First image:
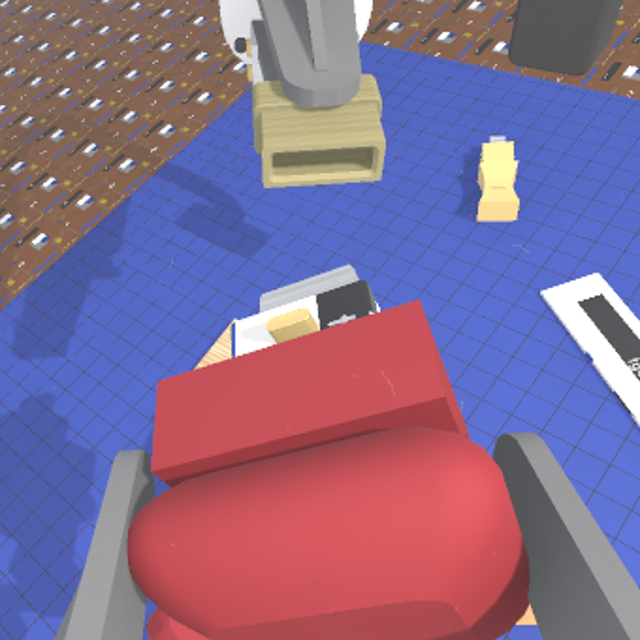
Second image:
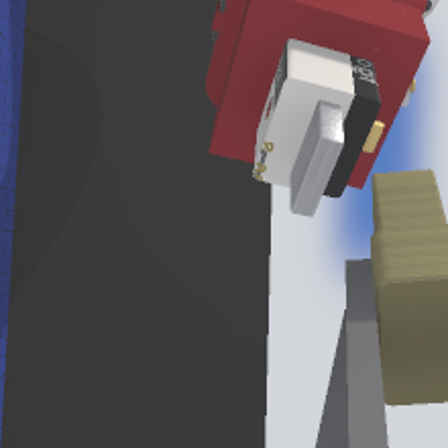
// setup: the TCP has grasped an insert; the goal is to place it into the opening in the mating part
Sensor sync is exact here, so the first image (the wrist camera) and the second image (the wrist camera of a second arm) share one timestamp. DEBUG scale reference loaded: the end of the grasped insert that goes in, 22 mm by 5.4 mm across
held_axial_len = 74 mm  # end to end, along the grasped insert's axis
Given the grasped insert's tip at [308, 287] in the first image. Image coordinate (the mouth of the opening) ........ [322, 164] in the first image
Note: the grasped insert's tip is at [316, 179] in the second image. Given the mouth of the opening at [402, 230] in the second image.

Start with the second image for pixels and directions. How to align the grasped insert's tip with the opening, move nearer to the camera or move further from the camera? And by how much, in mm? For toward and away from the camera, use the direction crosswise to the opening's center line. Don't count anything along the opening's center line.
Nearer, 4.2 mm

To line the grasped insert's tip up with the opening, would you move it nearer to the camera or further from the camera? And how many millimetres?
Nearer, 4.2 mm

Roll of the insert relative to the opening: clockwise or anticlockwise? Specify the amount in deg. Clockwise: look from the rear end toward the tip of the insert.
Anticlockwise, 22 degrees

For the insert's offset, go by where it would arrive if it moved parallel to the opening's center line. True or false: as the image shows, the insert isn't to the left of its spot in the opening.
False

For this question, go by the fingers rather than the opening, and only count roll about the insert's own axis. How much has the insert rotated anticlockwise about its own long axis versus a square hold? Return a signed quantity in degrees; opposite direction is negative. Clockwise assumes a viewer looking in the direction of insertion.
22

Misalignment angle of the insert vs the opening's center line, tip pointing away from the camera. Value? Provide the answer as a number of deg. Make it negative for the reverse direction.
0

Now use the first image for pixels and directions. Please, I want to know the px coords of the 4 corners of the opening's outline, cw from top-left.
[272, 156], [374, 150], [372, 173], [272, 179]

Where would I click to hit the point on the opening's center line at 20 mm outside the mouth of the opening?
[332, 223]

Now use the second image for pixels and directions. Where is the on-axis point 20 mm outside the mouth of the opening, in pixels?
[390, 163]

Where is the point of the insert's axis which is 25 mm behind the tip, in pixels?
[314, 115]

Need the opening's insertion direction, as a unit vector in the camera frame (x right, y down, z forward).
[0.02, 0.61, -0.79]

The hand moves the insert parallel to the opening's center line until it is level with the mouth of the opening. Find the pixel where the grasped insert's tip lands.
[318, 255]

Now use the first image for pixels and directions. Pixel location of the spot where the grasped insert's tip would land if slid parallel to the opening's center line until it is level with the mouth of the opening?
[300, 220]
